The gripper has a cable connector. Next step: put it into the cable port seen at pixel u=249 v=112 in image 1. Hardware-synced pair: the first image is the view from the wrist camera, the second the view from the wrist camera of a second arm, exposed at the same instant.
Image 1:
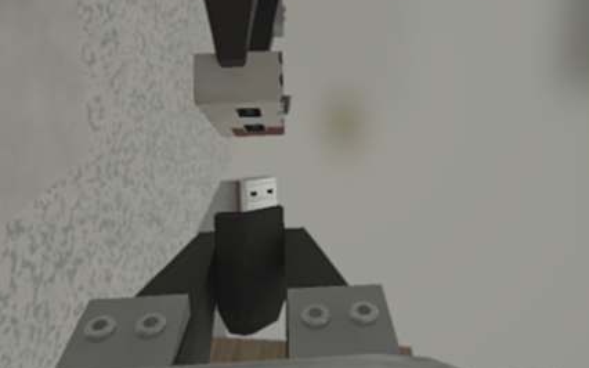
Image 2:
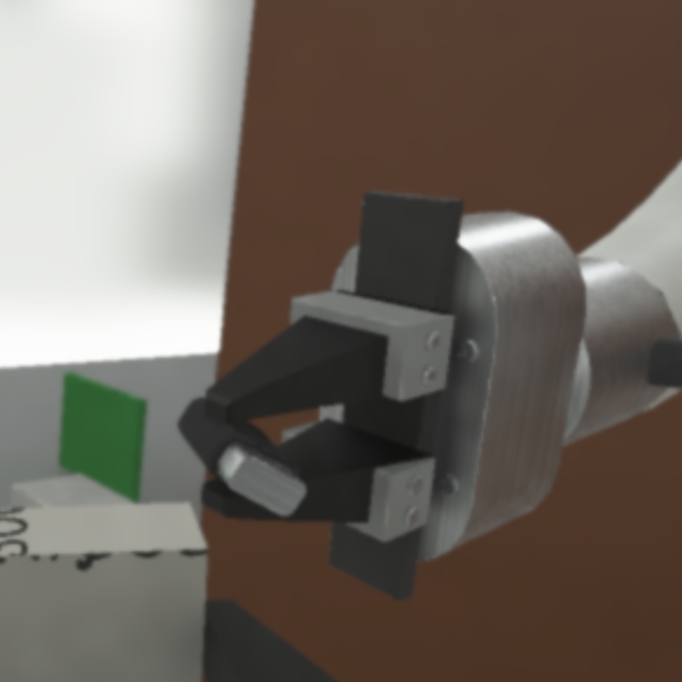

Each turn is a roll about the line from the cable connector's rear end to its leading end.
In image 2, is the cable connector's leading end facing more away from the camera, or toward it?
Toward
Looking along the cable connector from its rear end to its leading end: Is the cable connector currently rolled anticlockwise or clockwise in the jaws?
Anticlockwise
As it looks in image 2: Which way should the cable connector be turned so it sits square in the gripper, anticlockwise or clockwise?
Anticlockwise
